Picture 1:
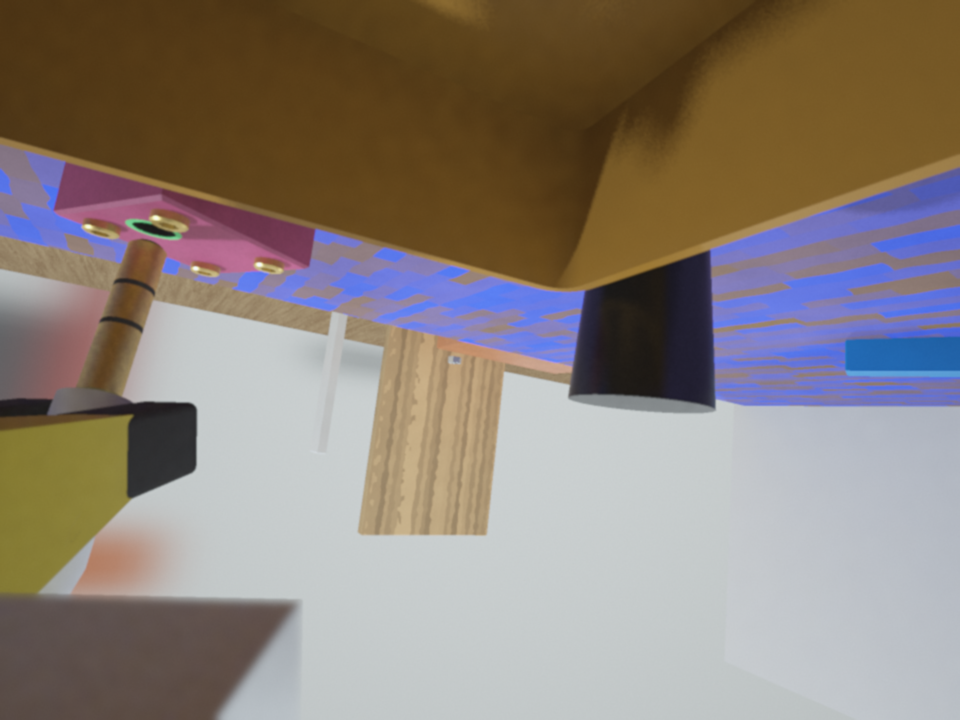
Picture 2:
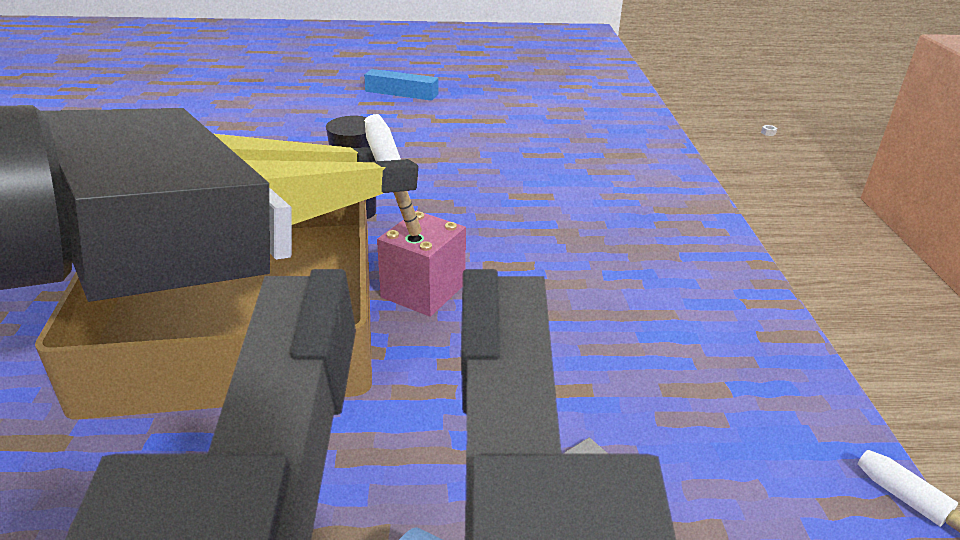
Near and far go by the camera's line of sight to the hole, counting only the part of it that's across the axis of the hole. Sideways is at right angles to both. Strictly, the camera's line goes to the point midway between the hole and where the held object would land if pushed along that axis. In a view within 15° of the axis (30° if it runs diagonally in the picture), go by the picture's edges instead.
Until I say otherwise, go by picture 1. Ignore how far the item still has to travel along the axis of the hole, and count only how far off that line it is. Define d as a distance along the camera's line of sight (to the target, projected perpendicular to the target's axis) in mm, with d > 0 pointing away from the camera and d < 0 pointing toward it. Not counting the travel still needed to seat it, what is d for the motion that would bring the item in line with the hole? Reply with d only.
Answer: -1
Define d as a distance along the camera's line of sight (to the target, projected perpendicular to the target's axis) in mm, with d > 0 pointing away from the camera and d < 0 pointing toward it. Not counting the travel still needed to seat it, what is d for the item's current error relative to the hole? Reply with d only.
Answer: 1
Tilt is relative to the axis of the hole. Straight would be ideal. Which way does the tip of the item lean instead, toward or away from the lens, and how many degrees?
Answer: Away from the lens, 15.6°
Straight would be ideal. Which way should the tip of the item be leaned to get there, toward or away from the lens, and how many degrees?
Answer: Toward the lens, 15.6°
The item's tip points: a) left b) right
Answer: b
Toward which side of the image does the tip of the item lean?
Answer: Right
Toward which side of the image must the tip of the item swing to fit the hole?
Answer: Left
